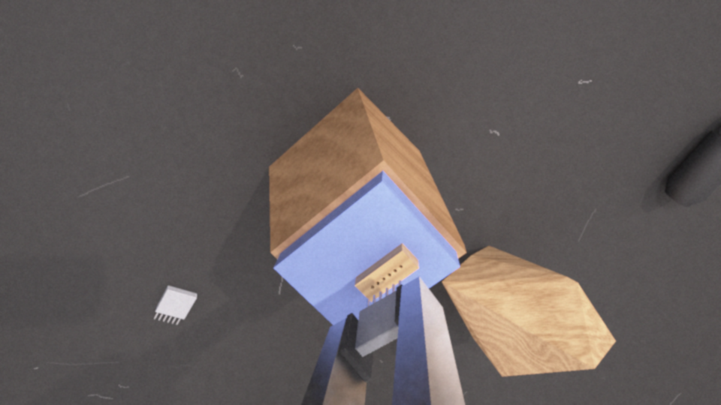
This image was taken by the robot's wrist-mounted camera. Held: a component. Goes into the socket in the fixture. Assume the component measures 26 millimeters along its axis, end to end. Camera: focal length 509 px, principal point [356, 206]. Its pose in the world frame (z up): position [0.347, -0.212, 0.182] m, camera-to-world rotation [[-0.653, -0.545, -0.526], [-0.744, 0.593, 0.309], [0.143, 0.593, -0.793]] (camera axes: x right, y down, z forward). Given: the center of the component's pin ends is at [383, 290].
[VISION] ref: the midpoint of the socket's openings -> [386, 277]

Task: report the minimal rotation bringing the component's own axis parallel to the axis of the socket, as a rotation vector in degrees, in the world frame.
[0, 0, 0]

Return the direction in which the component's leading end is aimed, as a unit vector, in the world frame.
[-0.32, 0.00, -0.95]

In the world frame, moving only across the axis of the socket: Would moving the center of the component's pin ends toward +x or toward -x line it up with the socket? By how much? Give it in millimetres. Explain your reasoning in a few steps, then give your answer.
Move to the right ≈ 0.7 mm, along [-0.64, -0.74, 0.21]
Move away from the viewer ≈ -0.5 mm, along [-0.70, 0.67, 0.23]
x: 0.7 × -0.64 + -0.5 × -0.7 = -0.1 mm
Answer: 0.1 mm -x

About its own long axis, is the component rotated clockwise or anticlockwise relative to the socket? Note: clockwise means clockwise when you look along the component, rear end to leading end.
clockwise

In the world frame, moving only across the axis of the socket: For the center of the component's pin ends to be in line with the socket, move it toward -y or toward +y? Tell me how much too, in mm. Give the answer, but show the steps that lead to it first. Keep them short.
Move to the right ≈ 0.7 mm, along [-0.64, -0.74, 0.21]
Move away from the viewer ≈ -0.5 mm, along [-0.70, 0.67, 0.23]
y: 0.7 × -0.74 + -0.5 × 0.67 = -0.9 mm
Answer: 0.9 mm -y
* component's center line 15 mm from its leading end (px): [382, 317]
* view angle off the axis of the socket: 31°
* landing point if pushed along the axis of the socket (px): [384, 278]
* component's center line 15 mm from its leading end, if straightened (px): [382, 317]
